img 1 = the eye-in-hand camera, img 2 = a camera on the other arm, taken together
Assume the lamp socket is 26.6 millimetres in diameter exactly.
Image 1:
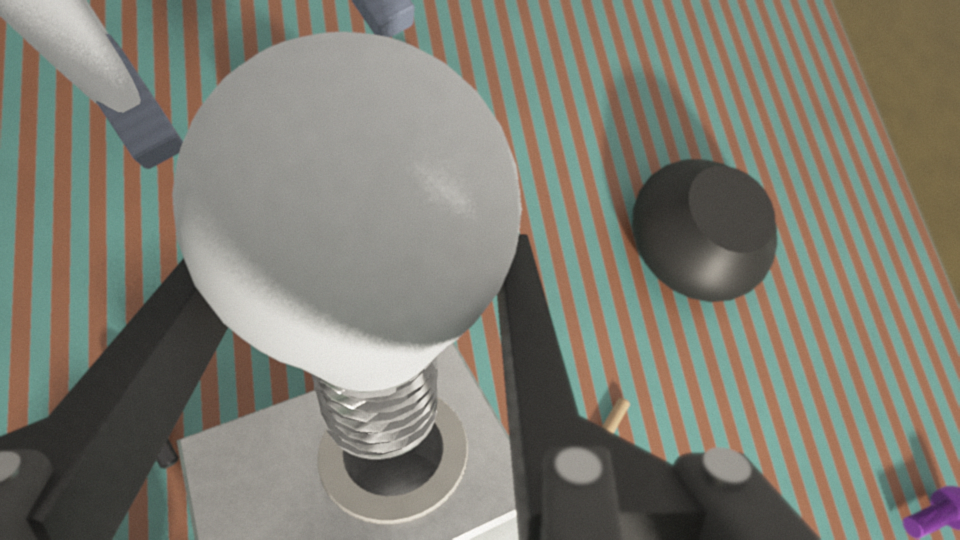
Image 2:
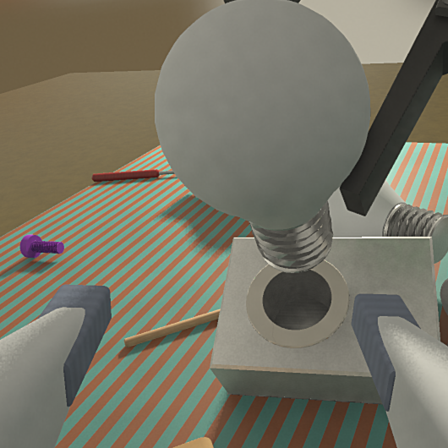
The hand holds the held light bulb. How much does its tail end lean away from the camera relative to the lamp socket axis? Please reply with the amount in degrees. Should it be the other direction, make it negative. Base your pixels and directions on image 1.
0
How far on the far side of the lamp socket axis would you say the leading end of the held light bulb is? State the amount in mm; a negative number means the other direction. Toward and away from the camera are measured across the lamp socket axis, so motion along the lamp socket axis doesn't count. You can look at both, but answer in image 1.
-6.5
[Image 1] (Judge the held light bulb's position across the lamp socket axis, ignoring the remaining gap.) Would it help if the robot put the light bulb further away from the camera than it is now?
Yes
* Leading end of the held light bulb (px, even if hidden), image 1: [381, 410]
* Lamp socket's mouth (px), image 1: [393, 448]
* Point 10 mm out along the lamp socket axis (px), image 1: [390, 428]
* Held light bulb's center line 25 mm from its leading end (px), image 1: [372, 338]
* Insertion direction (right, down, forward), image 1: [-0.02, 0.70, 0.72]
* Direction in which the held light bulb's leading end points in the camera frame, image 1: [-0.04, 0.71, 0.71]
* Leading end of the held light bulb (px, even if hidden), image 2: [296, 242]
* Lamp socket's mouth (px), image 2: [296, 297]
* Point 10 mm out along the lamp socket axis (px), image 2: [293, 285]
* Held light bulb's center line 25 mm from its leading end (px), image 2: [283, 196]
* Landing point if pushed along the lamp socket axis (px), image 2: [305, 284]
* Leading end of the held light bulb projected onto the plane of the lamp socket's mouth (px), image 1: [391, 471]
